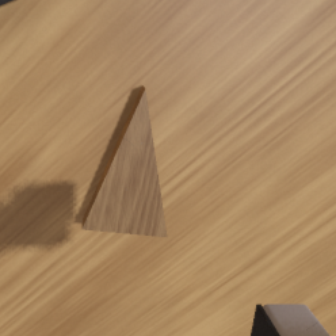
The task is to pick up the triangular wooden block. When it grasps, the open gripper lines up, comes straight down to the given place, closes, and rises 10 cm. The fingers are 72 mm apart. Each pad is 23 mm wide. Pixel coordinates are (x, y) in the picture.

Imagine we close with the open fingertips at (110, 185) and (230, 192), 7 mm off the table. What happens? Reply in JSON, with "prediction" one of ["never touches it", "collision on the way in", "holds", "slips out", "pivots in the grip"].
{"prediction": "collision on the way in"}
